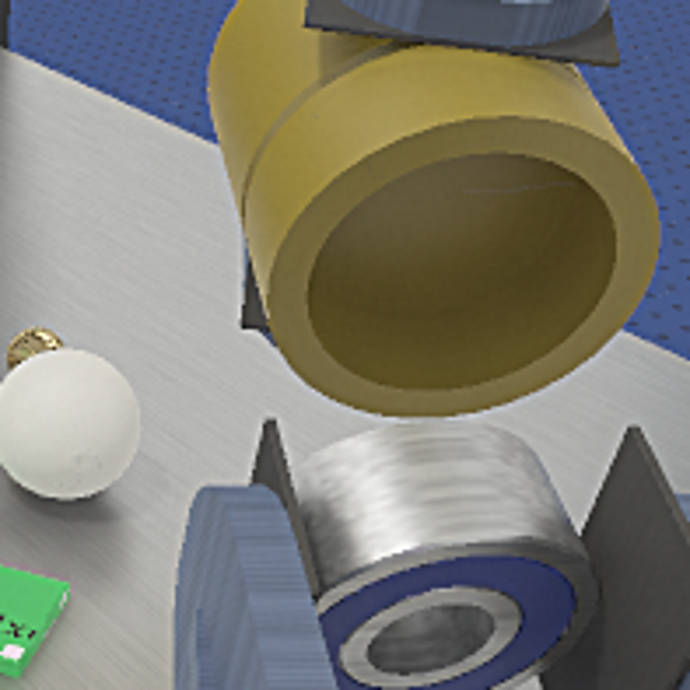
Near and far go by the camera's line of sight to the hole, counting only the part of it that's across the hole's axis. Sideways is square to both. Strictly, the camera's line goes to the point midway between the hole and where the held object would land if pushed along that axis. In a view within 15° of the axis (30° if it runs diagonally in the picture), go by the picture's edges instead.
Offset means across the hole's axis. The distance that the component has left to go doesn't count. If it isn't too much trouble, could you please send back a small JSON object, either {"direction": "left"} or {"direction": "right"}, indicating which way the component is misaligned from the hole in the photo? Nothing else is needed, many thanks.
{"direction": "left"}

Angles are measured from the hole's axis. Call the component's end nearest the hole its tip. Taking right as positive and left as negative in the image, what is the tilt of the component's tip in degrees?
-3.2°

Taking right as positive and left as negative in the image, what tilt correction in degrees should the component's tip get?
3.2°

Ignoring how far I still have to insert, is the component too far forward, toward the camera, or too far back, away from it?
It's too far back.

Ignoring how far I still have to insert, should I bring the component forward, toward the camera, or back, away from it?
I should bring it forward.

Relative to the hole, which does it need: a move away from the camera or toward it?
toward

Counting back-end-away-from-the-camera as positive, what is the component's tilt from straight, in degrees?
8.8 degrees

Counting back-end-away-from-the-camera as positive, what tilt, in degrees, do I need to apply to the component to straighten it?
-8.8 degrees

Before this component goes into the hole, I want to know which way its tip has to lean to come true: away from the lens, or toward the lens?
Away from the lens
